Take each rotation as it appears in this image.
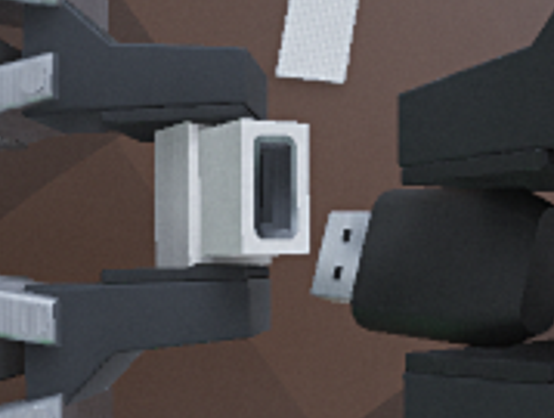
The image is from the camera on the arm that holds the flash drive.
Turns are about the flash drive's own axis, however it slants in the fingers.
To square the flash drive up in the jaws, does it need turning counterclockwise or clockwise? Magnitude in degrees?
15.7° counterclockwise
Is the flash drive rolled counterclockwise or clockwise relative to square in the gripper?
Clockwise
